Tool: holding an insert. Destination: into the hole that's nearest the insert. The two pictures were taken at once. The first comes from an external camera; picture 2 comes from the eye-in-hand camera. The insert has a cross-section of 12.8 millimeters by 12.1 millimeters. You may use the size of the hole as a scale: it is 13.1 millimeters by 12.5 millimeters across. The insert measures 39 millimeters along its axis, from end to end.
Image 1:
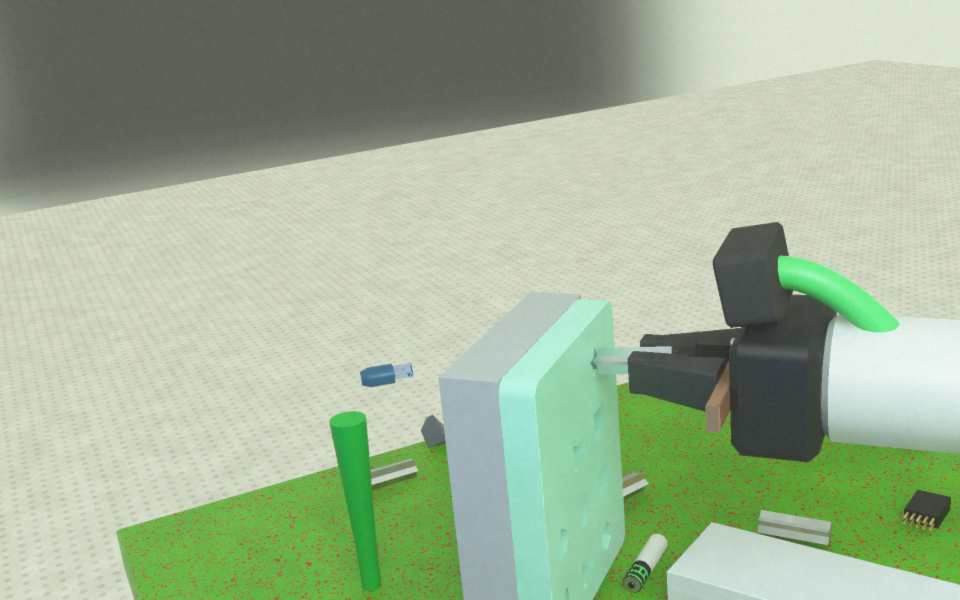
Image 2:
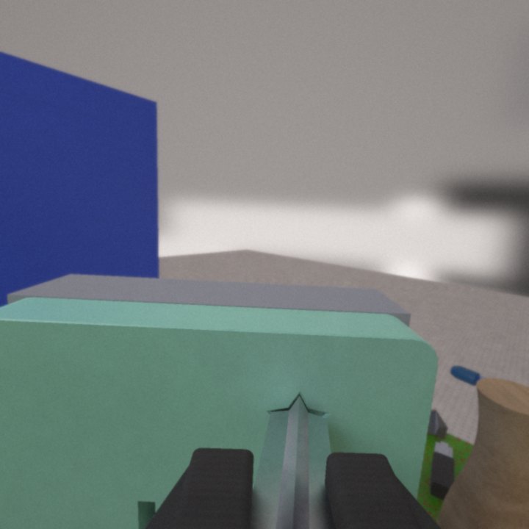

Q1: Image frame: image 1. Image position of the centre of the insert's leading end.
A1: [599, 360]
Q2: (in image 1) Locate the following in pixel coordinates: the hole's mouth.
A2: [595, 361]
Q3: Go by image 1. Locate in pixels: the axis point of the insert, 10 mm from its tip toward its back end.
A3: [618, 360]
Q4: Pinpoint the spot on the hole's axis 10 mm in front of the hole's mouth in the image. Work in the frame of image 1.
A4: [615, 363]
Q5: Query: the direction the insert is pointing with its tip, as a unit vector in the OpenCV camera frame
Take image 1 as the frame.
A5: [-0.83, 0.04, 0.56]
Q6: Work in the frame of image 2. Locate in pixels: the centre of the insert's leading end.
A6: [298, 424]
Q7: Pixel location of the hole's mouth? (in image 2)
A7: [297, 421]
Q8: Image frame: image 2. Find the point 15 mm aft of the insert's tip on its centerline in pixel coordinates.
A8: [295, 470]
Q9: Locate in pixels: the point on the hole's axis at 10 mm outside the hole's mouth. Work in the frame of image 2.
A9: [303, 455]
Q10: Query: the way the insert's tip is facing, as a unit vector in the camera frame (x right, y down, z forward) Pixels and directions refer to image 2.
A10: [0.13, -0.03, 0.99]
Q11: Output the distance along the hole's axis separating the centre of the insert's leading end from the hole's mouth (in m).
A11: 0.0022
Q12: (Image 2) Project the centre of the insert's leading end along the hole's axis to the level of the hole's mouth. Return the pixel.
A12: [297, 417]
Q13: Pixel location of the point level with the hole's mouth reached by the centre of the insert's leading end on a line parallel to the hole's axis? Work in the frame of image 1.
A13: [595, 360]
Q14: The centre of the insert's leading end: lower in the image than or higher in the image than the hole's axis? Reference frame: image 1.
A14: higher
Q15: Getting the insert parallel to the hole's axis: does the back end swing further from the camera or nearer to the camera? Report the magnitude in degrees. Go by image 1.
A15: 11° further
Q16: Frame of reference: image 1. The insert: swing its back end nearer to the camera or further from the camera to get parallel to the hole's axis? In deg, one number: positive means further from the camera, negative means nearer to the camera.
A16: 11
